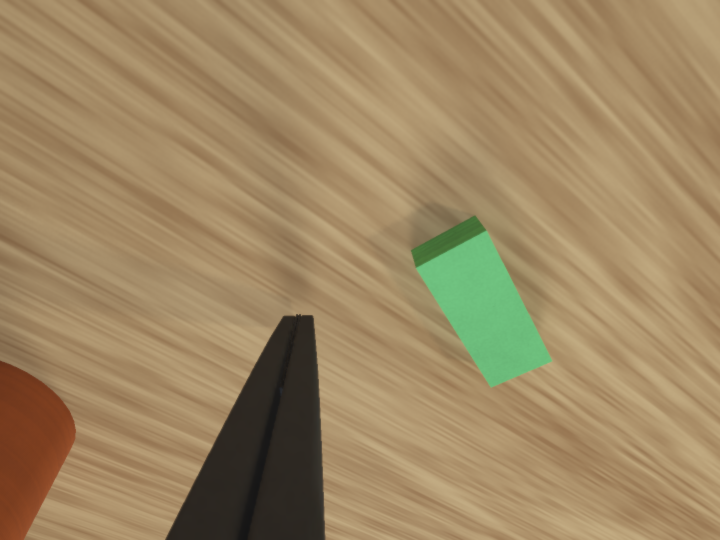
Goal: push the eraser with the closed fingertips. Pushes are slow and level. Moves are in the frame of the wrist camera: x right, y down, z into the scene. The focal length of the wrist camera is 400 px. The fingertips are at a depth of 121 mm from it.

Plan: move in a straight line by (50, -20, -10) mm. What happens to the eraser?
It slides, and turns clockwise by about 35° (seen from above).
